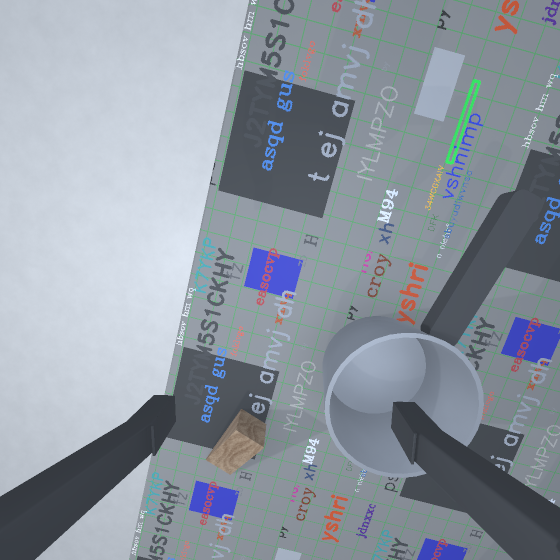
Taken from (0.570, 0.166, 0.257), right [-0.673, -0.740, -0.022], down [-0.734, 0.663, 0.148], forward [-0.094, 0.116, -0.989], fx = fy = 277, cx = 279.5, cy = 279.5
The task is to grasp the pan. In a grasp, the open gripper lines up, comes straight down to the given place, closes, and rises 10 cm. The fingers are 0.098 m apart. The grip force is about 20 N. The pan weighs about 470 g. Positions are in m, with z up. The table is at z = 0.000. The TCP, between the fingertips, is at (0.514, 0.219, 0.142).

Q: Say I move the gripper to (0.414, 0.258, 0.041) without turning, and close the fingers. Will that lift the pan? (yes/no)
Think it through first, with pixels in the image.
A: Open fingertips: (271, 444) and (385, 448)
Their height above the table: 0.041 m
Way in: a finger hits the pan at (397, 476).
Answer: no
